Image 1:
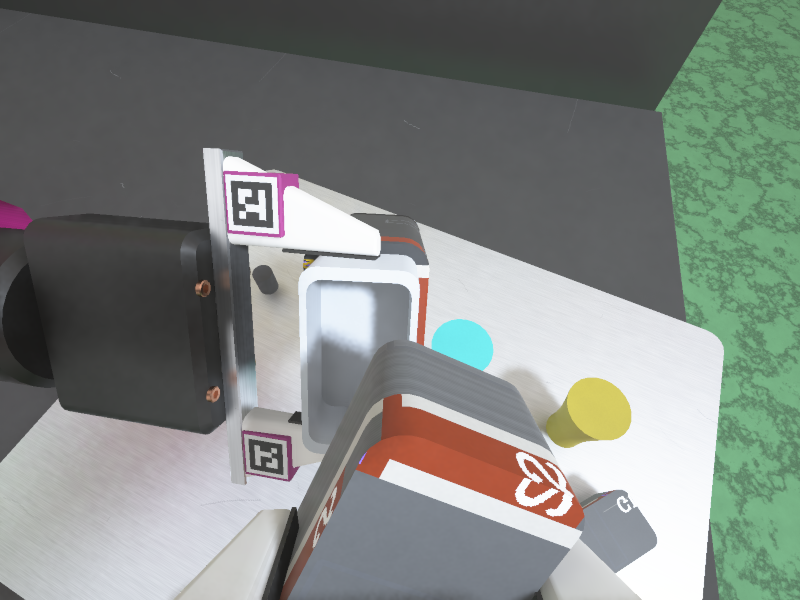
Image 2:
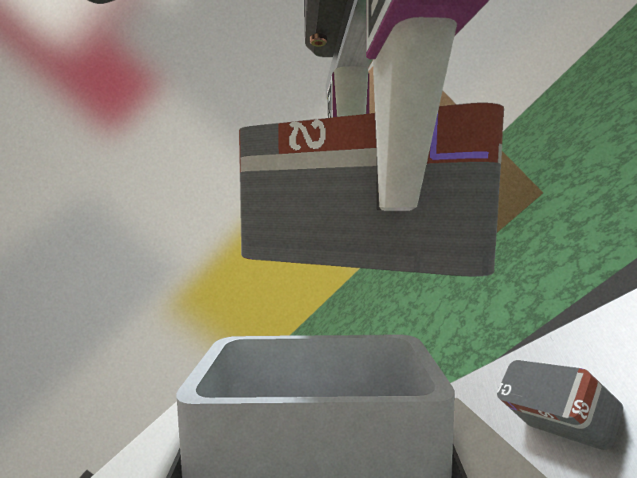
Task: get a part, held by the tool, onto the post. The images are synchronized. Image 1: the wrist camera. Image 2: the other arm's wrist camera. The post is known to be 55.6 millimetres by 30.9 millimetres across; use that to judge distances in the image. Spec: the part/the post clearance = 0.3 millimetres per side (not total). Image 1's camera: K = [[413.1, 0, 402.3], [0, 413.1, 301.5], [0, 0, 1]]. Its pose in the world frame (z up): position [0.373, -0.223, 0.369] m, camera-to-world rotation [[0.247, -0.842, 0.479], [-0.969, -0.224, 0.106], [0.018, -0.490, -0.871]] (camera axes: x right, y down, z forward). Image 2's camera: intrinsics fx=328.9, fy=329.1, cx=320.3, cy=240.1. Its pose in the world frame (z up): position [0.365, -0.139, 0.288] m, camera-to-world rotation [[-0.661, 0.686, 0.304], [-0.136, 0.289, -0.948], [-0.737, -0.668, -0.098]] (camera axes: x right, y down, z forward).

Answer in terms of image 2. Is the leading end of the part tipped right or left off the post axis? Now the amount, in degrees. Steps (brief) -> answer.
Leading end at (364, 255)
30 mm back along its center line: (366, 139)
If it were straight, that would be at (364, 138)
The difference has a component of 2.2 px right
At about 3.97 px/mm, that's 2.2 / 3.97 = 0.6 mm
Its rear end leans asin(0.6 / 30) = 1° that way, so its leading end points left
So: 1° left

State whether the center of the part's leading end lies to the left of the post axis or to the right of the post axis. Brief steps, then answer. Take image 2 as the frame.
Leading end at (364, 255), post at (316, 362)
Gap along the axis ≈ 23.0 mm
Pushed straight on, it lands at (364, 339)
Its miss has a component of 47.8 px right
Scale that way ≈ 3.95 px/mm
Offset = 47.8 / 3.95 = 12.1 mm
So: Right

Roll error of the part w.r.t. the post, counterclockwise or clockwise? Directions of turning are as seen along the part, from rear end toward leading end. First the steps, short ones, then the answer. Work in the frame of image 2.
Across its leading end, its midline runs from (267, 249) to (489, 264)
Matched to the post, that would run from (252, 255) to (476, 256)
So it's rolled about 22° clockwise
So: Clockwise

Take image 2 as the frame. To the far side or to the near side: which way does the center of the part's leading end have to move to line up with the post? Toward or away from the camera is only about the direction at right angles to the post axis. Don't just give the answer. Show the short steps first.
Image 2: leading end at (364, 255), post at (316, 362)
Image 1: leading end at (401, 467), post at (357, 368)
Let g be the gap along the axis, d the offset away from image 2's camera, and s the offset to the right in image 2
s ≈ 12.1 mm
In image 2 it looks 26.1 mm out along the axis: 0.89 g + 0.46 d - 0.04 s = 26.1
In image 1 it looks 14.7 mm across the axis (right is positive): 0.99 d + 0.13 s = 14.7
Solving: g = 23.0 mm, d = 13.3 mm
So: Near side

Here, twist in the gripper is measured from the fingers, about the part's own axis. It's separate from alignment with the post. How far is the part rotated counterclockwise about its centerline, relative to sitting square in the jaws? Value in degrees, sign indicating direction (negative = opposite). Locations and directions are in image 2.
-27

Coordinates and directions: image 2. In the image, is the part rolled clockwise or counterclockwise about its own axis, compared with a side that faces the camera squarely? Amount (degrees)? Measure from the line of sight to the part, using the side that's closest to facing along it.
15° clockwise

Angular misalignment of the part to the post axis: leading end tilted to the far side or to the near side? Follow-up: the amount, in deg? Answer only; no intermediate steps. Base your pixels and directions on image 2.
1° to the near side
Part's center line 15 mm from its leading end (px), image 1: (402, 521)
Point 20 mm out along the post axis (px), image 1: (348, 408)
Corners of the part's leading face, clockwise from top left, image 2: (231, 258), (294, 243), (484, 253), (497, 279)
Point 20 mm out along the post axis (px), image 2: (314, 279)
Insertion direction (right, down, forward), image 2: [0.02, 0.99, 0.12]
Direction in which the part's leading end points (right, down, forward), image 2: [0.00, 0.99, 0.11]
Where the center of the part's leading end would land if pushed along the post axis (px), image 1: (401, 412)

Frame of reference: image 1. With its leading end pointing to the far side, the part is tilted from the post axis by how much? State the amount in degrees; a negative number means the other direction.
-1

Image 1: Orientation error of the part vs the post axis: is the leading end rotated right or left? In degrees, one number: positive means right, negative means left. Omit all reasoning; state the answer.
-1

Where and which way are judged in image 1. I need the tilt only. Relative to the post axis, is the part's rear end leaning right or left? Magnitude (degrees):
1° right
